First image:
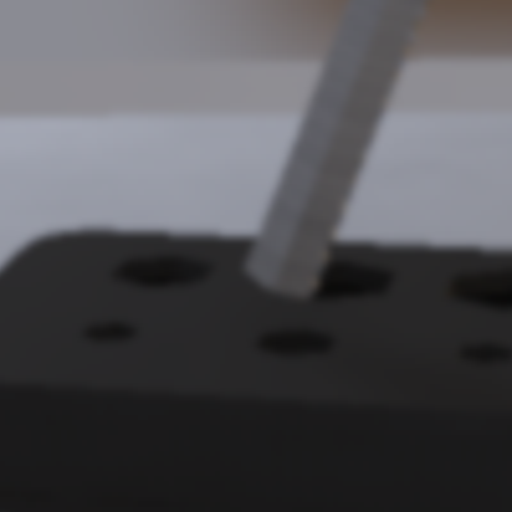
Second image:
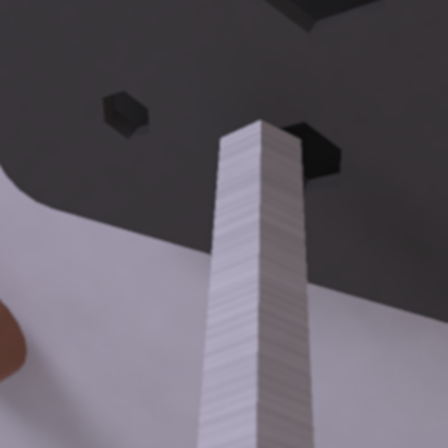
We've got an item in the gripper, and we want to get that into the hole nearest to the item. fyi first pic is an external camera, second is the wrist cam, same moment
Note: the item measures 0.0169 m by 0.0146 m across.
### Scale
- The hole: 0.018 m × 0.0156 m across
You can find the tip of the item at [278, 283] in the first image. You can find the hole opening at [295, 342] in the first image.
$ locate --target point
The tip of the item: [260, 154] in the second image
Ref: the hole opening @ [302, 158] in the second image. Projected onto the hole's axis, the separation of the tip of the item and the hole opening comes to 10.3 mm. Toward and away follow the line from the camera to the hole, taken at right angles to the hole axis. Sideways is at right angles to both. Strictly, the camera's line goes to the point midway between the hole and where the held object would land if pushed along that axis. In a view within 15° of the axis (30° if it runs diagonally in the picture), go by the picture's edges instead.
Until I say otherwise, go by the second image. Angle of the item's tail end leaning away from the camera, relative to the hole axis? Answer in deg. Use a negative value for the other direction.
-9

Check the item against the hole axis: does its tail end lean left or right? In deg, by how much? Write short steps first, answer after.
Tip at [260, 154]
50 mm back along its center line: [257, 366]
If it were straight, that would be at [135, 346]
The difference has a component of 113.8 px right
At about 7.0 px/mm, that's 113.8 / 7.0 = 16.3 mm
Its tail end leans asin(16.3 / 50) = 19° that way, so its tip points left
=> right, 19°

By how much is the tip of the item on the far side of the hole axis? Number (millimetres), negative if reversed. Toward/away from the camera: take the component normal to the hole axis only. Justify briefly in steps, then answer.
The second image: tip at [260, 154], hole at [302, 158]
The first image: tip at [278, 283], hole at [295, 342]
Let g be the gap along the axis, d the offset away from the second image's camera, and s the offset to the right in the second image
s ≈ -7.4 mm
In the second image it looks 3.3 mm out along the axis: 0.65 g + 0.76 d + 0.02 s = 3.3
In the first image it looks 12.3 mm out along the axis: 0.95 g - 0.27 d - 0.18 s = 12.3
Solving: g = 10.3 mm, d = -4.3 mm
=> -4.3
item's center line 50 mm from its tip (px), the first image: [363, 67]
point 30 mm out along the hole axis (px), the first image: [295, 201]
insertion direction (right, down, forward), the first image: [-0.01, 0.99, 0.16]
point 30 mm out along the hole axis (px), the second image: [245, 256]
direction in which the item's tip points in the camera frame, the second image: [0.03, -0.55, 0.83]
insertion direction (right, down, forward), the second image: [0.38, -0.51, 0.77]
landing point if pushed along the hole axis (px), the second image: [279, 124]
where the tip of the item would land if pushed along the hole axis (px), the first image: [278, 330]
